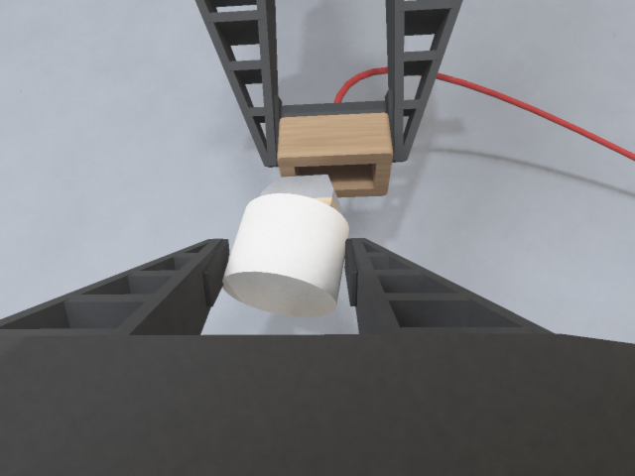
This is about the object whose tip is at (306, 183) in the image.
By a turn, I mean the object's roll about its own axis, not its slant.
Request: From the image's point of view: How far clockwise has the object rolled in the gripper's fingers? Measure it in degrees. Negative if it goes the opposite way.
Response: -17.1
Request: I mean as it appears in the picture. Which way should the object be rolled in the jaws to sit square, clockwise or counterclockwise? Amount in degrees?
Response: clockwise, 17.1°
